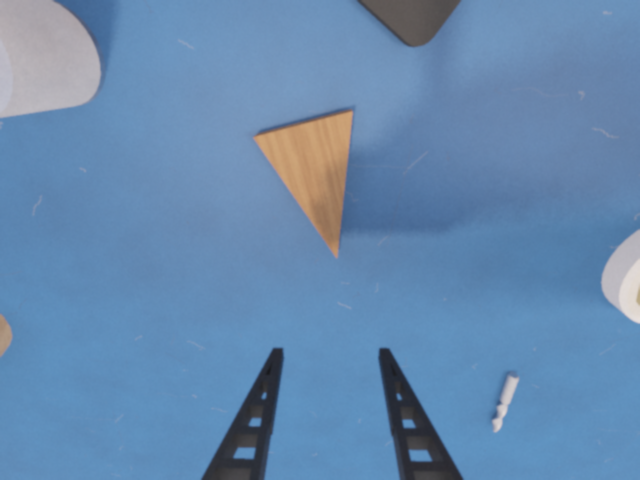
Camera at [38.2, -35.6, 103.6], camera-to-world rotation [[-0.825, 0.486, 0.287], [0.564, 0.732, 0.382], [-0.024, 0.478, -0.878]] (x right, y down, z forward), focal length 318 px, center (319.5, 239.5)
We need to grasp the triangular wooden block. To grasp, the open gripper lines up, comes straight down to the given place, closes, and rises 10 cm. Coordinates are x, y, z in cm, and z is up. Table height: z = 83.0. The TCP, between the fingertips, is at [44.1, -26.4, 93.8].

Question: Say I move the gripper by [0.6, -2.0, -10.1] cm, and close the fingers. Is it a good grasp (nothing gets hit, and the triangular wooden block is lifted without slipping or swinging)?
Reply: No.

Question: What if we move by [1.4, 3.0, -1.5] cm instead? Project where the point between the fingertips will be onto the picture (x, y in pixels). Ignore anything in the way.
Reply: [340, 375]

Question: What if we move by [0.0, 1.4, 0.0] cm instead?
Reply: [348, 371]

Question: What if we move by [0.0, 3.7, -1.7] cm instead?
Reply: [370, 370]

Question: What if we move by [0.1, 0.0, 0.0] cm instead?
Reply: [329, 354]

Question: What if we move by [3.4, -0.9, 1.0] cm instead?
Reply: [251, 389]

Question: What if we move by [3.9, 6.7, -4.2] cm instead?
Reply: [336, 384]

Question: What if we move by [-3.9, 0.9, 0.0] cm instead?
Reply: [424, 329]

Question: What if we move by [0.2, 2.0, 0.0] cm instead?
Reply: [350, 380]
